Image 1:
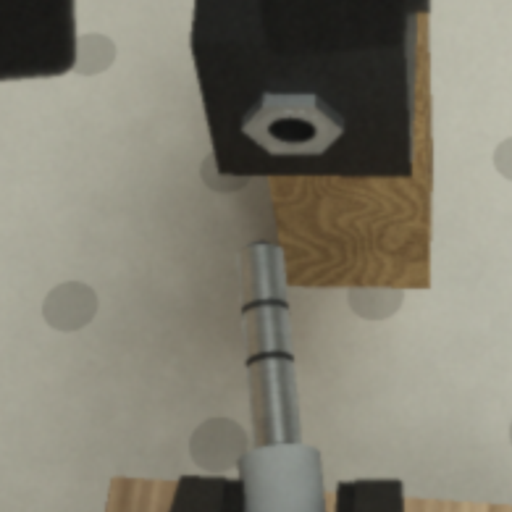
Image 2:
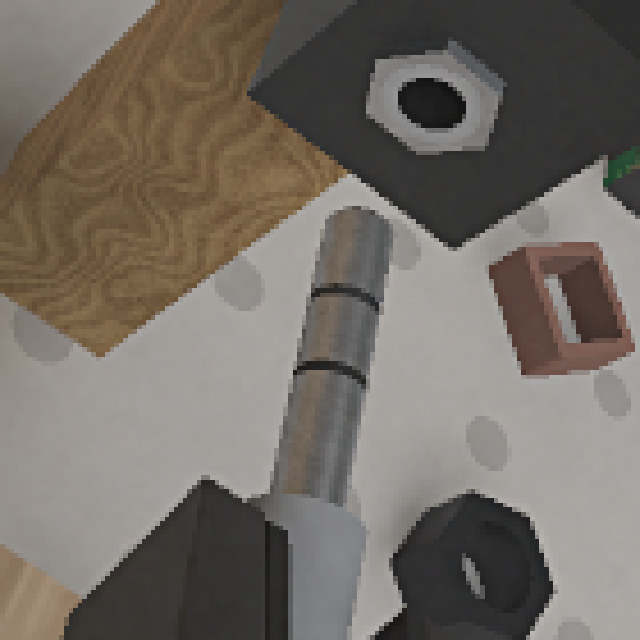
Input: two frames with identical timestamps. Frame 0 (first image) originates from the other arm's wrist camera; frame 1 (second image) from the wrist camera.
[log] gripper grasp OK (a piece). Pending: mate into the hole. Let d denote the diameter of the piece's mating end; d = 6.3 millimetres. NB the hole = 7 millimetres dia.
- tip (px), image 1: (259, 248)
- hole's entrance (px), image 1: (292, 130)
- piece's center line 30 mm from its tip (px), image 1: (278, 458)
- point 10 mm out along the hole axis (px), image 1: (287, 191)
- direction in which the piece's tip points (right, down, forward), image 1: [-0.12, -0.86, 0.49]
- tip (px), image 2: (361, 221)
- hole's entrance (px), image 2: (432, 104)
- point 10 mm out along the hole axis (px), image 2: (410, 173)
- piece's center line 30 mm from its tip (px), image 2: (302, 523)
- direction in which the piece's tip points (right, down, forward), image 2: [0.18, -0.89, 0.41]
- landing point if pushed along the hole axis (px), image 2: (406, 84)
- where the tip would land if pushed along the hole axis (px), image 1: (269, 130)
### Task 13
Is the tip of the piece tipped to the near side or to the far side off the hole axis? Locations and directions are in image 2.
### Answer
near side
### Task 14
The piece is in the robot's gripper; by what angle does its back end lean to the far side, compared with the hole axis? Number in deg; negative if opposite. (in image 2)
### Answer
+7
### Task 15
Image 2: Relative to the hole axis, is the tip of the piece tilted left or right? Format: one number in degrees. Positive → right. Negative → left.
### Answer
-6
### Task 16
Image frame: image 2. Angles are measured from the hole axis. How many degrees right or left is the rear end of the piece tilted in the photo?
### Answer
6° right.
